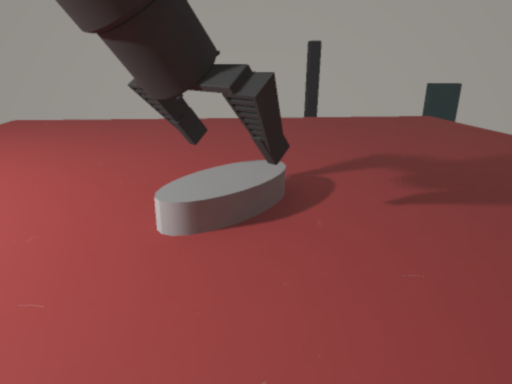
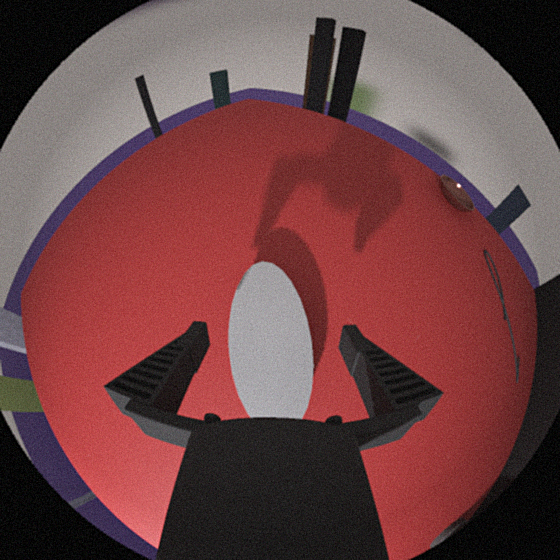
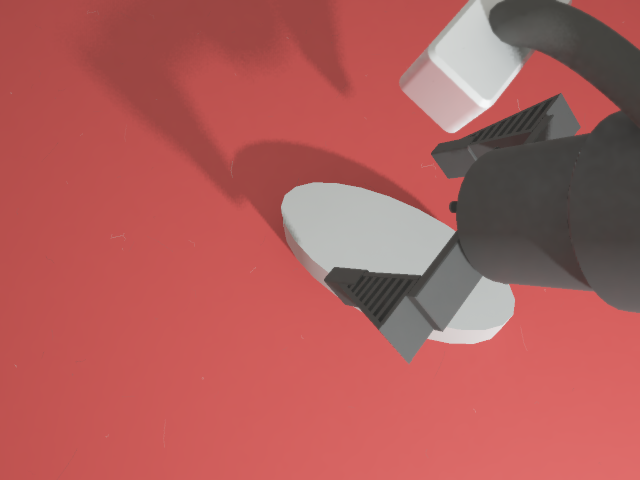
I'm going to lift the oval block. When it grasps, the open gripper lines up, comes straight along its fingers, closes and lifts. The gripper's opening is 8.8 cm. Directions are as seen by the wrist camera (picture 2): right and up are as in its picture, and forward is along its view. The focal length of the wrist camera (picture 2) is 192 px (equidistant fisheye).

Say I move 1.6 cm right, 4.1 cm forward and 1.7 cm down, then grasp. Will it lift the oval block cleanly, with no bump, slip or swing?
No

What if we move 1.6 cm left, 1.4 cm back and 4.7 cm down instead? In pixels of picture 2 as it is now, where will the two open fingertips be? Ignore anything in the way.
(189, 399) and (317, 407)

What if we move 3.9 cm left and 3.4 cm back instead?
(131, 341) and (281, 359)
